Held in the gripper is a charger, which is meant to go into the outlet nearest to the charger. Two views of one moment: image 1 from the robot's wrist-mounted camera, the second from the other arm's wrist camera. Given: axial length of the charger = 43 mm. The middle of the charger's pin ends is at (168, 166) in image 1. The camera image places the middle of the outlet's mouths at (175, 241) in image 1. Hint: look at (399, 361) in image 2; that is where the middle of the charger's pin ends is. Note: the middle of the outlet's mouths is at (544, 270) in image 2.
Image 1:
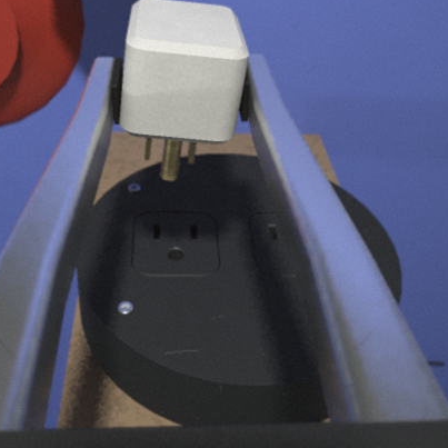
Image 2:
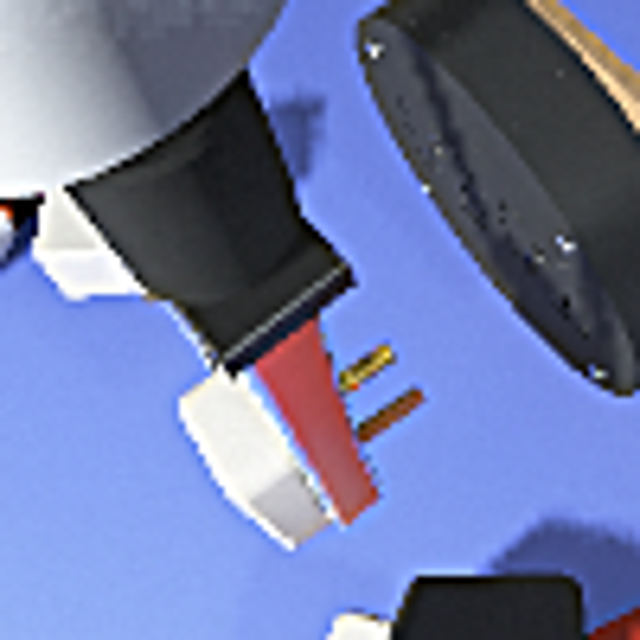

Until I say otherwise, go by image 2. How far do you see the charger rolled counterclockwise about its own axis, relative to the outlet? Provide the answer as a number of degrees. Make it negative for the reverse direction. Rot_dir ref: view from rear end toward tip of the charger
-1
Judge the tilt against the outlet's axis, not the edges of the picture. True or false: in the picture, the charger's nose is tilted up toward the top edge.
False
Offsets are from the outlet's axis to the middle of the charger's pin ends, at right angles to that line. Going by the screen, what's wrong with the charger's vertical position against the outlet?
It's high
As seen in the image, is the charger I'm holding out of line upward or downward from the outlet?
upward
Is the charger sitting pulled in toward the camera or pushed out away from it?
Pulled in toward the camera, 12 mm.
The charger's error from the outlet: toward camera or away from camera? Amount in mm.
Toward camera, 12 mm.
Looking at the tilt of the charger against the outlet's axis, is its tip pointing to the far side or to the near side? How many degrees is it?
Near side, 6°
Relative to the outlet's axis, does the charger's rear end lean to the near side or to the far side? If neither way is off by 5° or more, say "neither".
Far side
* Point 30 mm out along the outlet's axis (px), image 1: (178, 168)
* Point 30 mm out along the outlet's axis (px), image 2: (437, 350)
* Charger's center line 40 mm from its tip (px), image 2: (245, 470)
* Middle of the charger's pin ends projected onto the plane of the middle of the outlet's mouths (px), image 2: (545, 252)
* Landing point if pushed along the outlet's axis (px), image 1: (166, 266)
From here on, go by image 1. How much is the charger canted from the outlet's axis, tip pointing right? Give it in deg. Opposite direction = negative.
-5
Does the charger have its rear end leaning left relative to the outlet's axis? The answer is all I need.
No
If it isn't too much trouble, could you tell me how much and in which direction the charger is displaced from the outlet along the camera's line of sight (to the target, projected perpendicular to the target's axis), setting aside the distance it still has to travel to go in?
12 mm toward the camera
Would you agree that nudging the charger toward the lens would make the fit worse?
Yes
